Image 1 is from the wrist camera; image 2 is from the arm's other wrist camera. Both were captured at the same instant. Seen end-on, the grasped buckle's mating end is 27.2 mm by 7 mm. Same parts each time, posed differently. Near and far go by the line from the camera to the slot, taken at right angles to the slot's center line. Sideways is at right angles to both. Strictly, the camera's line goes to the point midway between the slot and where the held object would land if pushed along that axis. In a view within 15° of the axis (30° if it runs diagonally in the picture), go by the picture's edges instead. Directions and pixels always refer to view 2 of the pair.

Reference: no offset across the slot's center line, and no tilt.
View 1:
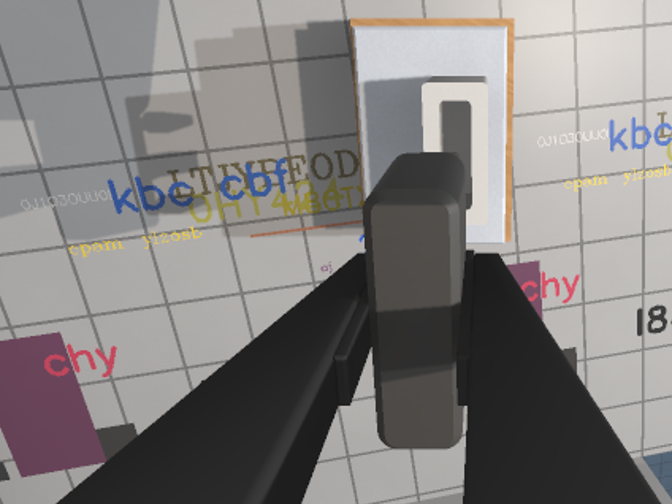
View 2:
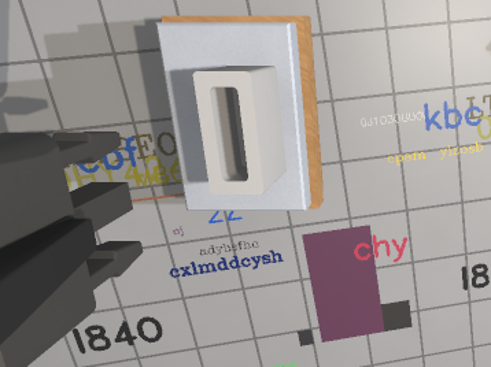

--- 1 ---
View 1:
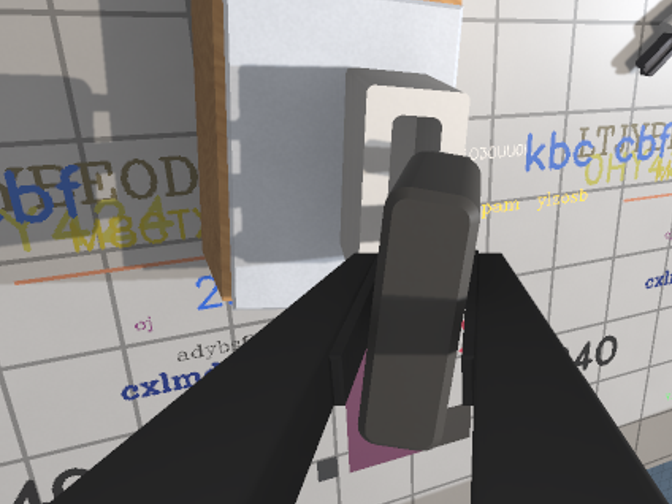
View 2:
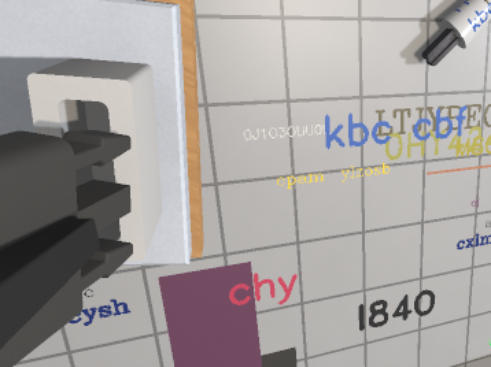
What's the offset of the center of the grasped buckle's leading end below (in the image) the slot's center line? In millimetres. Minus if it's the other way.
+3.5
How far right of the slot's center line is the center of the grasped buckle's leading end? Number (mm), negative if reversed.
+3.9
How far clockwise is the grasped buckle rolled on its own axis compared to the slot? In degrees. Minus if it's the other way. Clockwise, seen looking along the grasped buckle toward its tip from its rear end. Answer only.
+3

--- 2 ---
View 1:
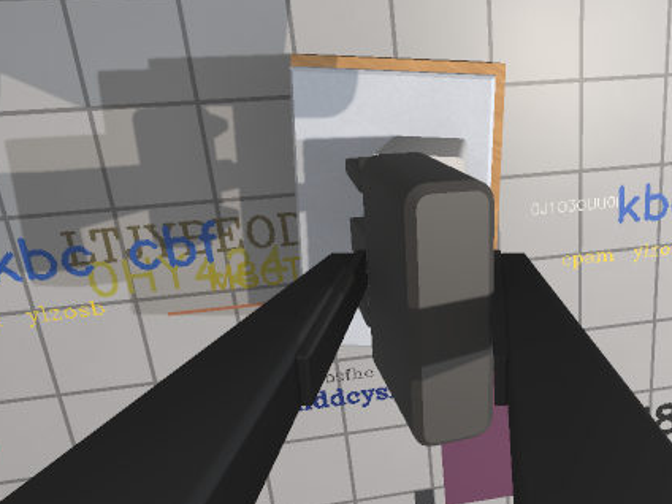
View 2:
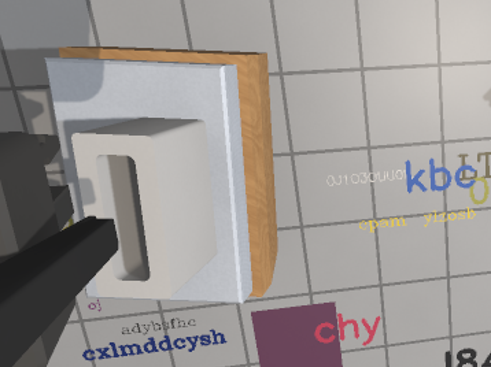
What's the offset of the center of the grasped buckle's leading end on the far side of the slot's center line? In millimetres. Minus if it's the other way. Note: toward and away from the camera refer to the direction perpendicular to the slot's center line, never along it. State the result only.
+2.3
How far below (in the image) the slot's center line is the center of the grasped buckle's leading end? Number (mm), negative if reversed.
-9.6
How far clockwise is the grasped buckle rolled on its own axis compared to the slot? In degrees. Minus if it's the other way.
-2

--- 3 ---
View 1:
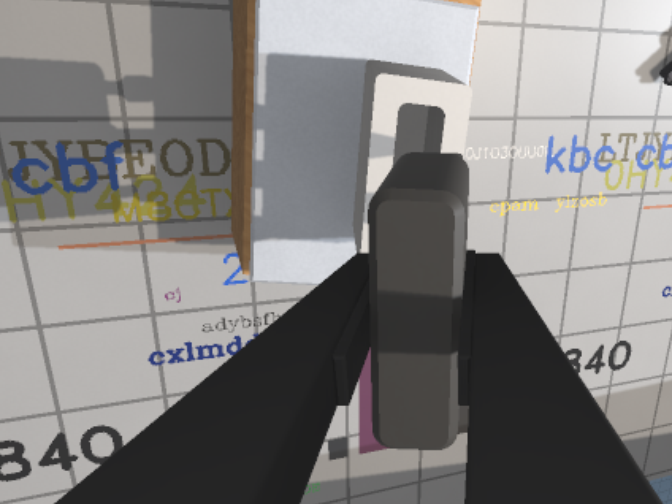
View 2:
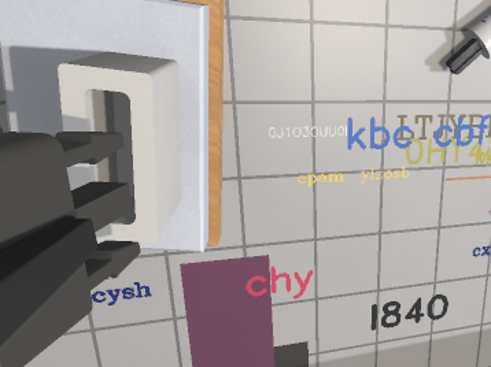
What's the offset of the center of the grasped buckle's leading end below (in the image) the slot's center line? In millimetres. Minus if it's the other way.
+4.1
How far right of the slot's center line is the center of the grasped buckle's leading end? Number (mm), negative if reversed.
+2.8
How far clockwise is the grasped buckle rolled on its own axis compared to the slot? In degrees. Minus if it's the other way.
-6

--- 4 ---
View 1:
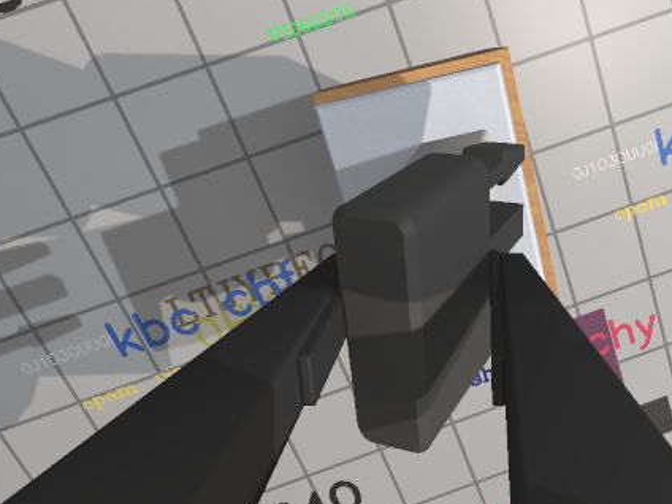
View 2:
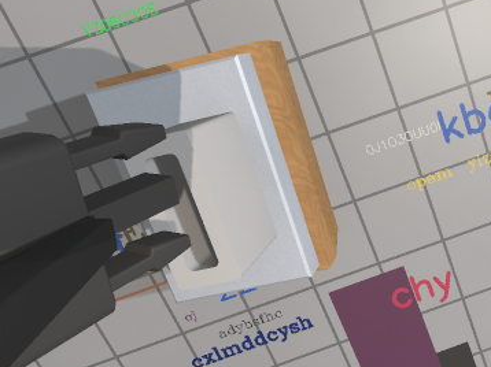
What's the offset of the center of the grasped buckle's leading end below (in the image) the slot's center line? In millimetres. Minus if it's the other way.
-12.9
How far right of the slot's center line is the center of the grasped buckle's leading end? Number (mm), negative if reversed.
+8.6
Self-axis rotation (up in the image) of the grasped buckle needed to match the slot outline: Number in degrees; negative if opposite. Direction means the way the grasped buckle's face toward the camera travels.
+13

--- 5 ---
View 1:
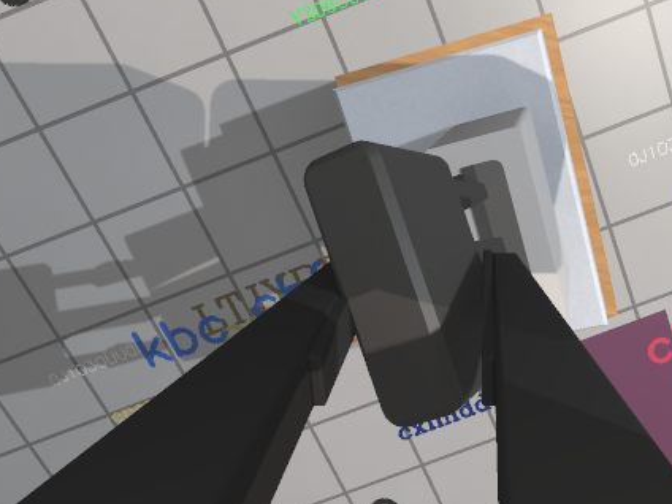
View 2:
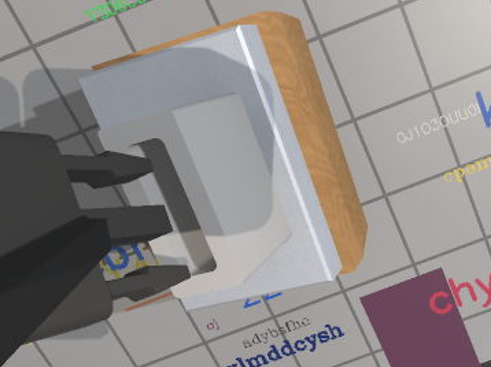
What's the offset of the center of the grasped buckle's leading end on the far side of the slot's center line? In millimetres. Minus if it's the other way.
+1.9
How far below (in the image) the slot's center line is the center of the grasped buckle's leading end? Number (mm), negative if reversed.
+0.6
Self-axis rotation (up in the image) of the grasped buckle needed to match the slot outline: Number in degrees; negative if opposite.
-7
